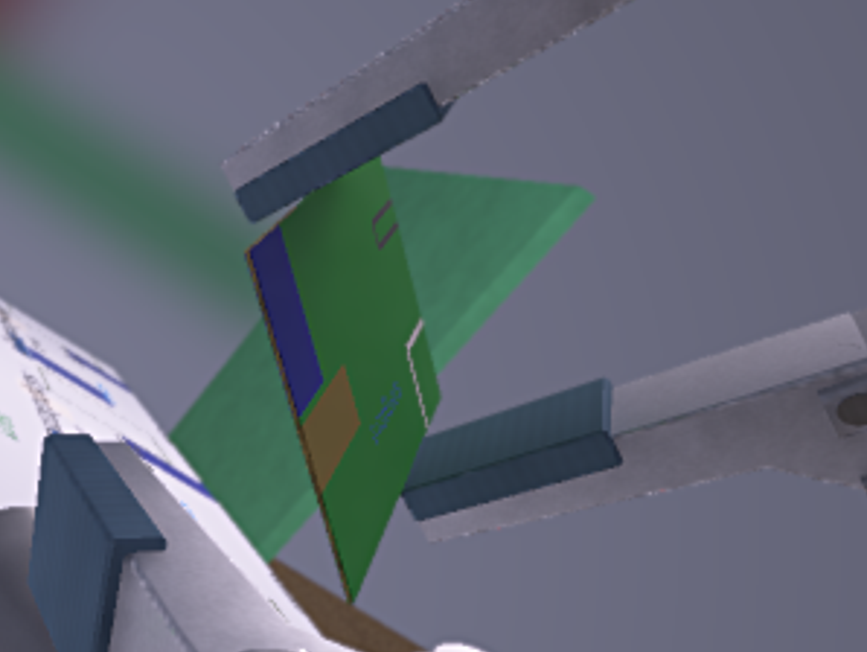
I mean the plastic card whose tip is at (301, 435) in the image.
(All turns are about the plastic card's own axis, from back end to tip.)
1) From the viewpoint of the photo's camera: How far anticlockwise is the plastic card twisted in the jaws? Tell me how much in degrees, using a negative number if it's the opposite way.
-11

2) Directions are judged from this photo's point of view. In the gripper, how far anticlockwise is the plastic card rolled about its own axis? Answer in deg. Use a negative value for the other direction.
-11

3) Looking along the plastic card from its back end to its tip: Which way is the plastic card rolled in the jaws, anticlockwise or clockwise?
anticlockwise
